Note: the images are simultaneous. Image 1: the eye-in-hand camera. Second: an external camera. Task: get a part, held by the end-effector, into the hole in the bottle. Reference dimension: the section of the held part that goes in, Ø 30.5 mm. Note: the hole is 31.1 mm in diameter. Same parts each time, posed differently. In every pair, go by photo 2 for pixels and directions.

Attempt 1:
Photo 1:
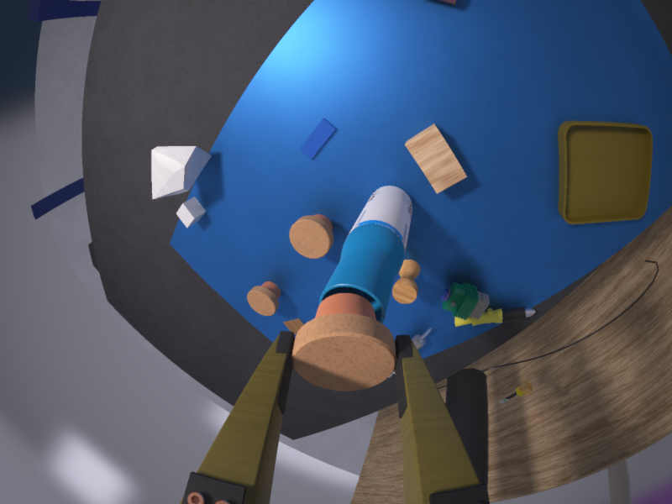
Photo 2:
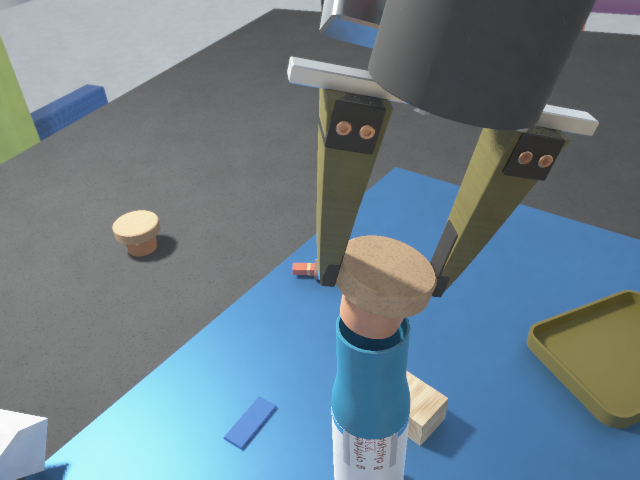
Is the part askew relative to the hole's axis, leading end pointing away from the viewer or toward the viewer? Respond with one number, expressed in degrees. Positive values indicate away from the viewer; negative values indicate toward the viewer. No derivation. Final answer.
-3
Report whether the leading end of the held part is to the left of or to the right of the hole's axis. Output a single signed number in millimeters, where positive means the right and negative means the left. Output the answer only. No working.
-2
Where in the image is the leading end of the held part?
(369, 316)

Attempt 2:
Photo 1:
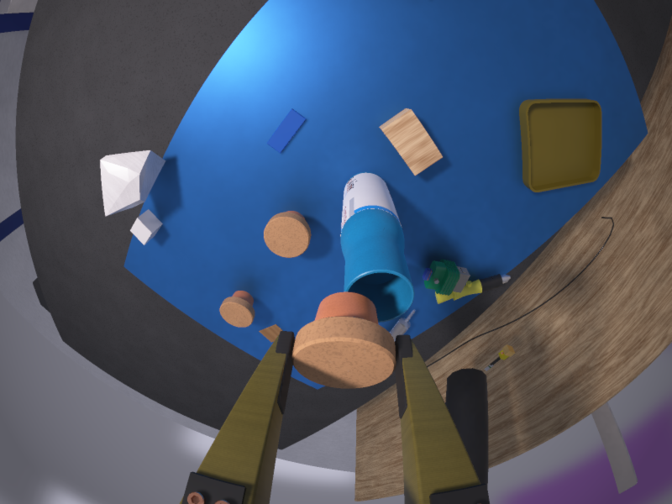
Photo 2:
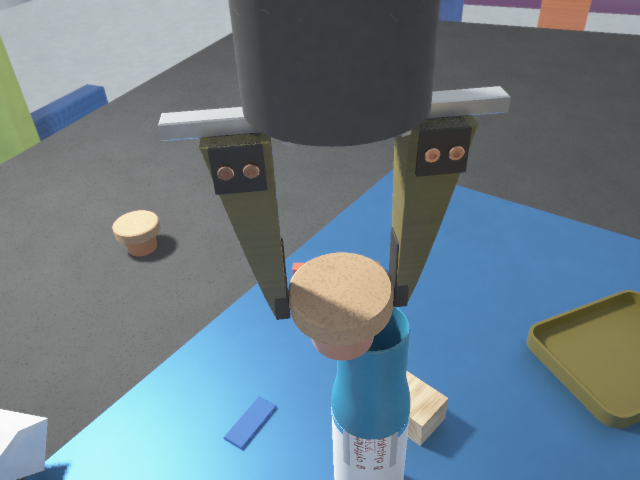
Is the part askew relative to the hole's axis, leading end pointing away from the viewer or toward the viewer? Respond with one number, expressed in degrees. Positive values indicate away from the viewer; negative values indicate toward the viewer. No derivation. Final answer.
5
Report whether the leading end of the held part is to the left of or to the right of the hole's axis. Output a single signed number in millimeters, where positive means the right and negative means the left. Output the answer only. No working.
-14
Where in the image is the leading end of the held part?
(342, 334)

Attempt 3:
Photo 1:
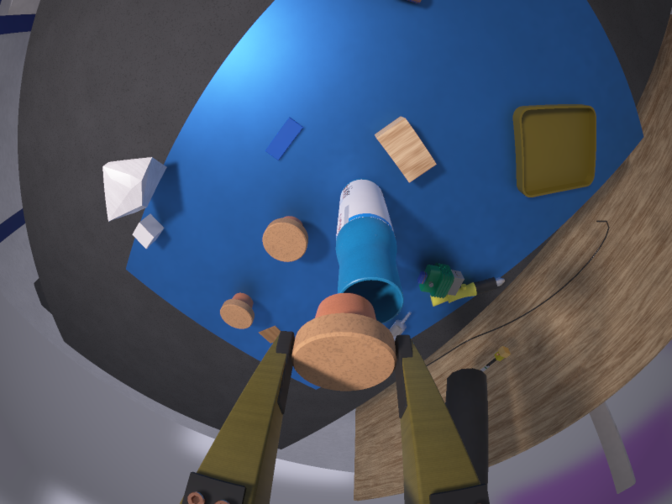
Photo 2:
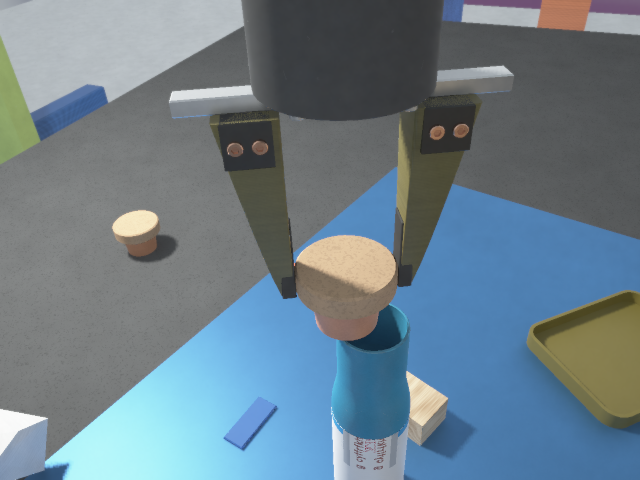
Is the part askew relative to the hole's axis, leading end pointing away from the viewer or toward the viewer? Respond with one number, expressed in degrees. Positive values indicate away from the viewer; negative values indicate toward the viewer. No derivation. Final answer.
0
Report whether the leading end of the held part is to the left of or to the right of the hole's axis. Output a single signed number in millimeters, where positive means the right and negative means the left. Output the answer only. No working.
-12
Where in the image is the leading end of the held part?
(346, 317)

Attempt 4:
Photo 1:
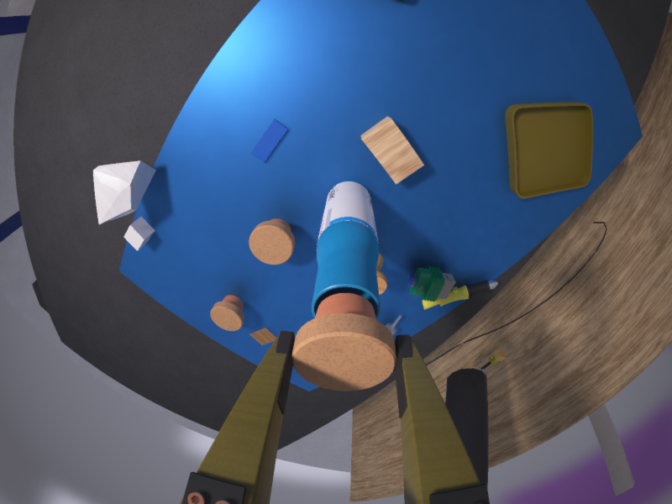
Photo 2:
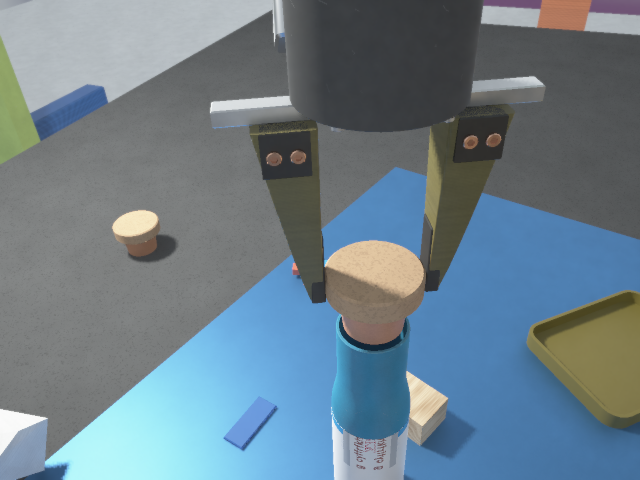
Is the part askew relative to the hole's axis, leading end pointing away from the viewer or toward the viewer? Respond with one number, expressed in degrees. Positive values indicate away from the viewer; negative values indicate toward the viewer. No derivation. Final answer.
0
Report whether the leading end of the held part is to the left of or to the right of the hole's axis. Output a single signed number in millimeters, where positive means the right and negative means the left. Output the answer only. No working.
0
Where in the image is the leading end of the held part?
(373, 321)

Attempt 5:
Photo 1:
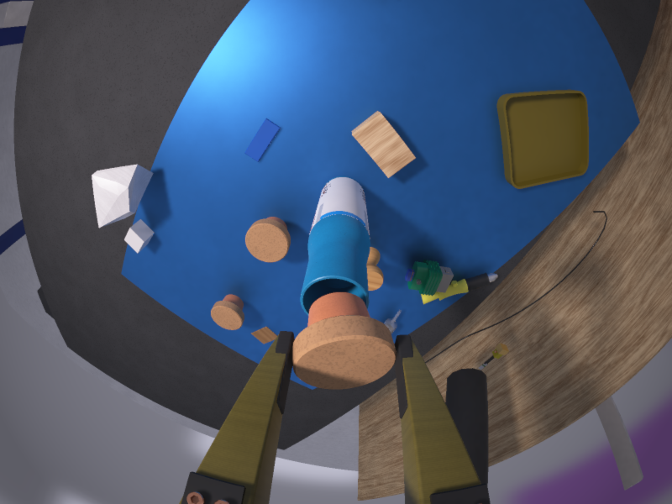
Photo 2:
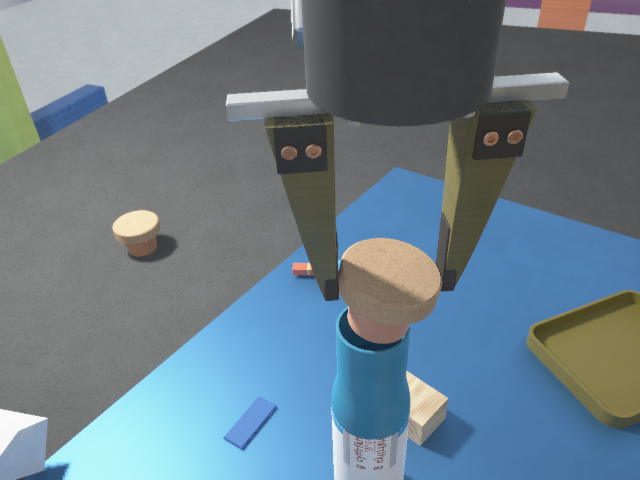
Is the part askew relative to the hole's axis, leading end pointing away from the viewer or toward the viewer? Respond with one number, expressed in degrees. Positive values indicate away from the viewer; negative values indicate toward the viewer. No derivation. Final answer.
2
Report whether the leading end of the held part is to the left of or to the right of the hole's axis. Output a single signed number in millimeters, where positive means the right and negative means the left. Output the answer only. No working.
2
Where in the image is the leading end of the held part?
(377, 319)
